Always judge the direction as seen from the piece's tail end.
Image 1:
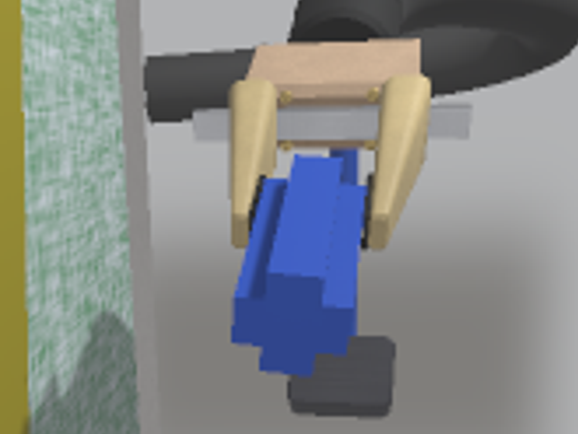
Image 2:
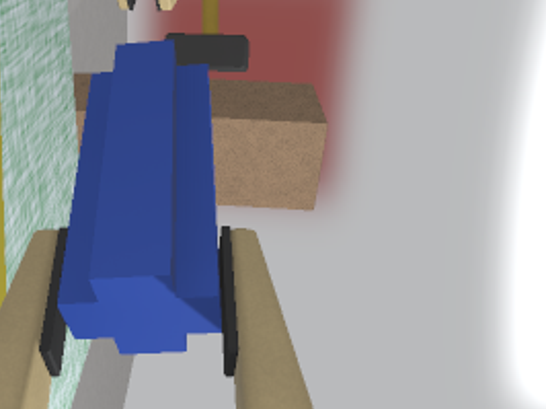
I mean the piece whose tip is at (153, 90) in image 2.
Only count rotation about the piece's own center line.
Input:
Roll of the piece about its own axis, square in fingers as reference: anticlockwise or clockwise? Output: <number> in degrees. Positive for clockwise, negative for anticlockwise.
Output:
-5
